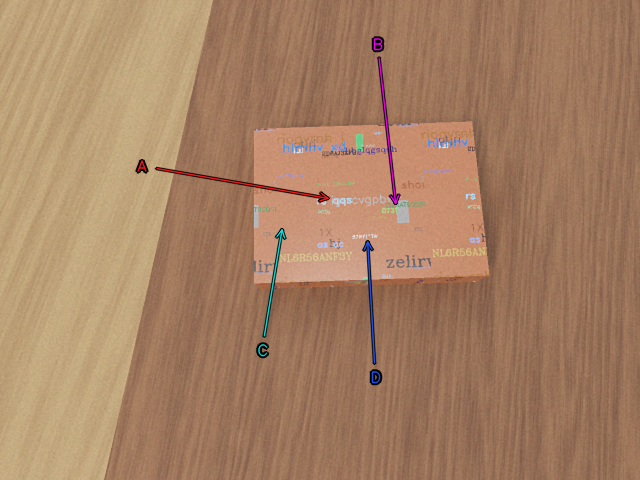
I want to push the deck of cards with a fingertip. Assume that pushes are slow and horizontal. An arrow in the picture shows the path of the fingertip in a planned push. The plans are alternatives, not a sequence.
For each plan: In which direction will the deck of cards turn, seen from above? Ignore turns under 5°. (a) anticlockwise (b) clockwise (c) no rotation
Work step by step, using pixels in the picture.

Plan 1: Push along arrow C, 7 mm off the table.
Center of mass: [365, 206]
Path: [264, 336] to [282, 229]
Looking along the push, its line passes 31 mm left of the center of mass.
Pushing on the left turns it clockwise.
Answer: b

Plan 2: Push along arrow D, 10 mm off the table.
Center of mass: [365, 206]
Path: [374, 363] to [367, 241]
The line of the push goes through the center of mass.
That leaves almost no lever to turn it.
Answer: c

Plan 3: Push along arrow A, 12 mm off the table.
Center of mass: [365, 206]
Path: [156, 168] to [328, 198]
Looking along the push, its line passes 1 mm right of the center of mass.
That leaves almost no lever to turn it.
Answer: c
